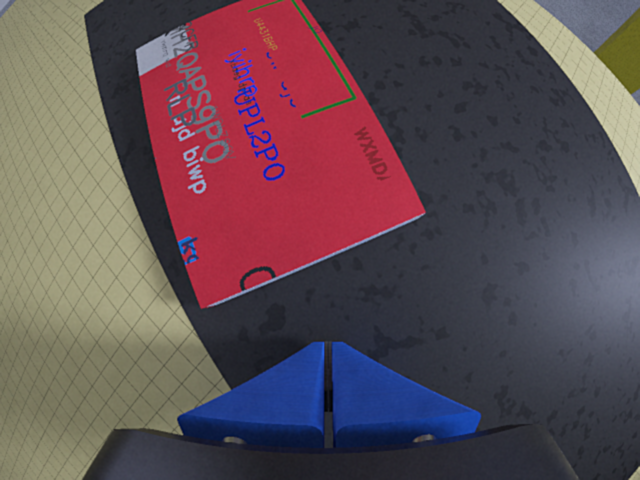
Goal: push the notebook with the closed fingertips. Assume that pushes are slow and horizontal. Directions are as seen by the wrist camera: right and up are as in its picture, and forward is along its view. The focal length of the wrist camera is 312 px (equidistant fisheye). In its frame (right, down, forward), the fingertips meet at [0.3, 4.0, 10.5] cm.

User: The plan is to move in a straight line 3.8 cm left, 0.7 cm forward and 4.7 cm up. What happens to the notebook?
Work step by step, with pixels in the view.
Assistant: The push goes from [327, 352] to [226, 220].
In the view, it goes mostly up.
The center of mass is at [250, 110].
The push's line passes left of the center of mass.
Pushing up, left of the center of mass, turns it clockwise.
Answer: It slides, and turns clockwise by about 15° (seen from above).

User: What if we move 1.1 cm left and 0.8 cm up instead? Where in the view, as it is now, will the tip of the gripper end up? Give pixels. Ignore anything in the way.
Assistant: [296, 330]

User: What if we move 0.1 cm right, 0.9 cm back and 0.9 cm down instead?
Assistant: [330, 386]
